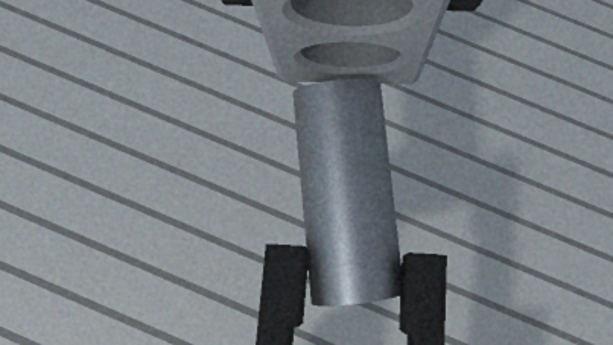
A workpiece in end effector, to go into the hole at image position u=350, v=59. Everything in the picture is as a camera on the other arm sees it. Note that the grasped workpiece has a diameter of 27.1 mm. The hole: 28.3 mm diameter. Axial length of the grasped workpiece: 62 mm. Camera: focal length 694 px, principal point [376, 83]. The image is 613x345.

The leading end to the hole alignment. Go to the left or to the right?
Right

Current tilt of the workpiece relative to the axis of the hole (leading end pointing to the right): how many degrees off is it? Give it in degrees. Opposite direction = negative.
-7

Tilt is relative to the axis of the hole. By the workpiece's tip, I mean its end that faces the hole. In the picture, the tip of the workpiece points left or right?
left

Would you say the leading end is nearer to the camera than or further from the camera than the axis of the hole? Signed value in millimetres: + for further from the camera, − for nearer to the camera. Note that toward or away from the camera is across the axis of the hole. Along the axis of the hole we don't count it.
18.2

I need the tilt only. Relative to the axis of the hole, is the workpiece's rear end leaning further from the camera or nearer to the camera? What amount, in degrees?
Further, 4°

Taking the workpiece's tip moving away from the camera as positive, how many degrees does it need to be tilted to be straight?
4°
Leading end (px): [337, 88]
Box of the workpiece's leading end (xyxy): [292, 79, 380, 97]
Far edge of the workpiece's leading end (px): [336, 96]
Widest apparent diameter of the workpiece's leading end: 88 px
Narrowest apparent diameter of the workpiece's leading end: 16 px
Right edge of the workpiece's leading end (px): [380, 84]
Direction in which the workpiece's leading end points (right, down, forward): [-0.11, -0.98, 0.19]
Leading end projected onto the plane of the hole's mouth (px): [337, 76]
